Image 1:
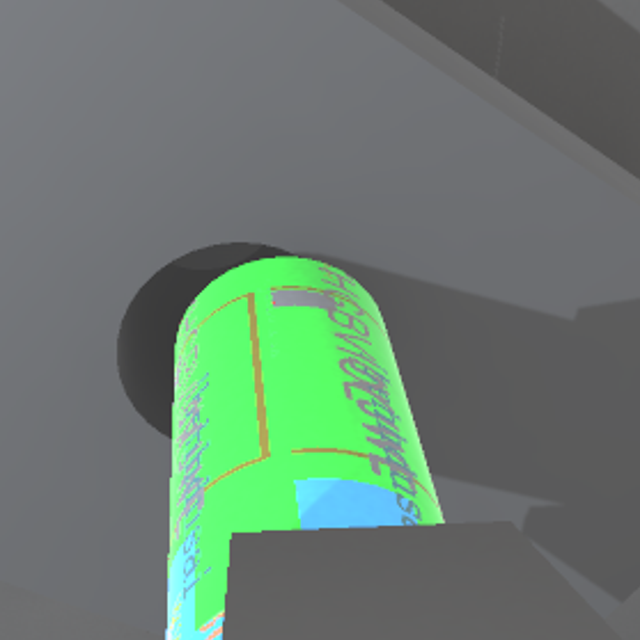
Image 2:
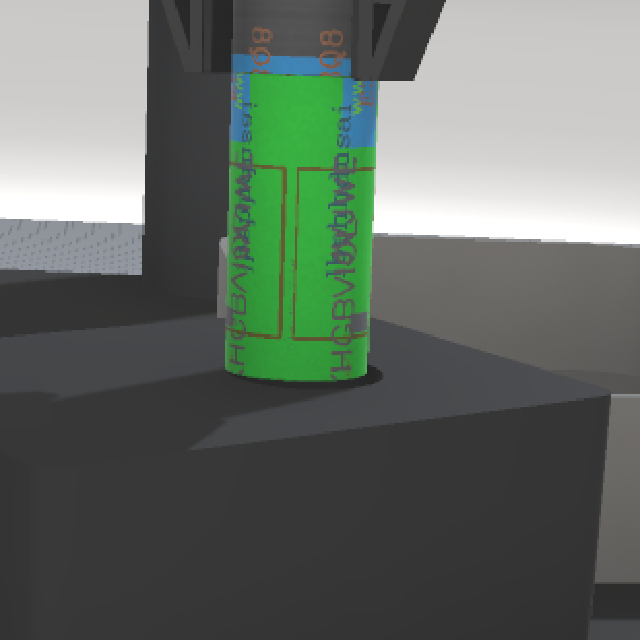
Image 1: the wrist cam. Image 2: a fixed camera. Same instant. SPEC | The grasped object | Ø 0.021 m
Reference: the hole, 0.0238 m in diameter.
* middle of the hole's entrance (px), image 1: [235, 355]
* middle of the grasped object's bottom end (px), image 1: [280, 352]
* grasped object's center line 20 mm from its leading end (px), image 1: [297, 477]
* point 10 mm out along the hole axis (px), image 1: [245, 408]
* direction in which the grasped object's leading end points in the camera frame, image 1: [-0.03, -0.65, 0.76]
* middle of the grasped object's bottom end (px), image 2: [295, 371]
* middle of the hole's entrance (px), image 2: [304, 371]
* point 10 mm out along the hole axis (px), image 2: [307, 305]
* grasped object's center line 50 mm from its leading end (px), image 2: [307, 22]
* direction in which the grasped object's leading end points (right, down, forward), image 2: [-0.04, 0.97, 0.23]
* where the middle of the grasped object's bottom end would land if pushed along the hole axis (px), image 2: [295, 377]
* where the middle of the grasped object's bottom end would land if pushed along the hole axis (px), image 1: [279, 348]
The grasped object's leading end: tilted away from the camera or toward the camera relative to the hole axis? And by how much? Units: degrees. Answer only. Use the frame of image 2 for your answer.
toward, 4 deg
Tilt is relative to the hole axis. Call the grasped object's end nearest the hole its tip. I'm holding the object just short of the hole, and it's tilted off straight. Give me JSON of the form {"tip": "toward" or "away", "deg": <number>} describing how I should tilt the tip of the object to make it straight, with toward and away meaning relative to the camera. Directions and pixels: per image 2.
{"tip": "away", "deg": 4}
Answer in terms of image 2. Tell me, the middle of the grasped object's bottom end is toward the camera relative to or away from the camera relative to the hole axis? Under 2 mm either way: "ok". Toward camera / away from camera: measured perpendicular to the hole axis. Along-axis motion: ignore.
toward
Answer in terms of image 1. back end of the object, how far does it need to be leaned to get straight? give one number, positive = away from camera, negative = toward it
-2°
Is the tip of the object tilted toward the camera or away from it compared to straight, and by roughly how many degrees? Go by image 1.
Toward the camera, 2°
